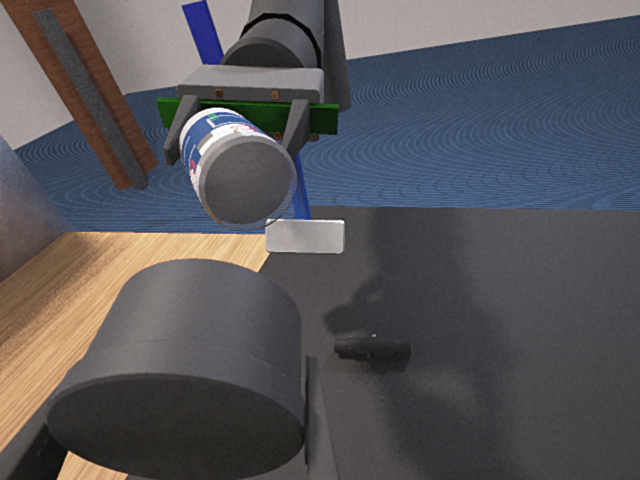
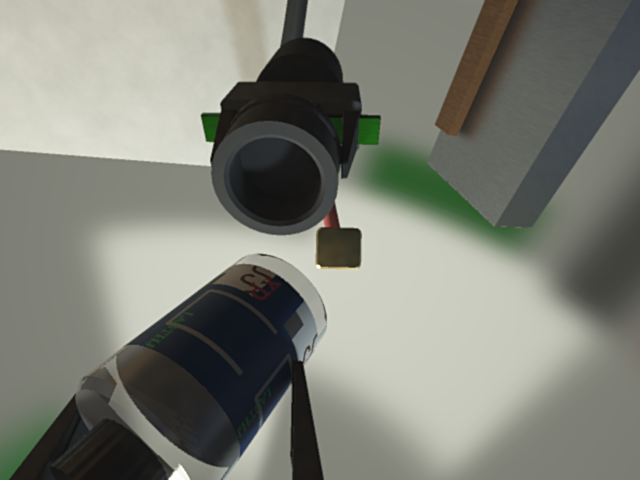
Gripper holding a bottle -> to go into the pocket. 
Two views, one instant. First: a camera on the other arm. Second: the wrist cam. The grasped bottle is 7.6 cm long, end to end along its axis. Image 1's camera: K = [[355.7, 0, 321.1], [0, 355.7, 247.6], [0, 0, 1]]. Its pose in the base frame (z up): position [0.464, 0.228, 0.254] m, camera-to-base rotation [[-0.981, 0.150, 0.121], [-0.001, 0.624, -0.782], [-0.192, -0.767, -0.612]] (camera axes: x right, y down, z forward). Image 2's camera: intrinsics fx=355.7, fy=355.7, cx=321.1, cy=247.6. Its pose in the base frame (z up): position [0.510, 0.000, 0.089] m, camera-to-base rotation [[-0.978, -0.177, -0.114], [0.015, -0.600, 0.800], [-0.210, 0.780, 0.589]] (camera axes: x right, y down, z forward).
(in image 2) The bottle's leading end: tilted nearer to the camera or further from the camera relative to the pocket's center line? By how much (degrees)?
1° further
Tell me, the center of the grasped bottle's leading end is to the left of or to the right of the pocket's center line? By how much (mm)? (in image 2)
12 mm right
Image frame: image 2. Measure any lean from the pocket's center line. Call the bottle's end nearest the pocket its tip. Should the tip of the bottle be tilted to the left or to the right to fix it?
The tip should be tilted to the left.
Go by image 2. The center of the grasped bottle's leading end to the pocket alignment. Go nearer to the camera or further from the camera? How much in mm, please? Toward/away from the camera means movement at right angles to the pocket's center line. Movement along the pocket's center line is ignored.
16 mm nearer
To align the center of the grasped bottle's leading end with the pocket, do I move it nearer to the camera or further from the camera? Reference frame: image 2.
nearer
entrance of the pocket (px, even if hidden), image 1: [212, 324]
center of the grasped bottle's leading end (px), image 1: [251, 188]
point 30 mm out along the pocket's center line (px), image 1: [228, 263]
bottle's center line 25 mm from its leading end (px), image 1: [236, 169]
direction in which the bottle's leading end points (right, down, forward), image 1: [0.43, 0.48, -0.76]
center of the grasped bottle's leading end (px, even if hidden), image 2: [278, 301]
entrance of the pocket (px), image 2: [274, 184]
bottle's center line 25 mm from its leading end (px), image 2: [236, 345]
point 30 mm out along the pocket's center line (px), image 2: [264, 220]
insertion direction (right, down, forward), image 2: [0.04, -0.62, 0.78]
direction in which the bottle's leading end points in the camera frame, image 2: [0.45, -0.45, 0.78]
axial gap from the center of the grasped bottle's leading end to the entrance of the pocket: 57 mm
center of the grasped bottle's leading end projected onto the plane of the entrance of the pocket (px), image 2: [293, 217]
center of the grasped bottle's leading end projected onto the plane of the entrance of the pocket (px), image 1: [228, 285]
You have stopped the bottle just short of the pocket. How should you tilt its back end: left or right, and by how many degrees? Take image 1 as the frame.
Right, 20°
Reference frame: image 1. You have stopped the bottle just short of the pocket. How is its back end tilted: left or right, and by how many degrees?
Left, 20°
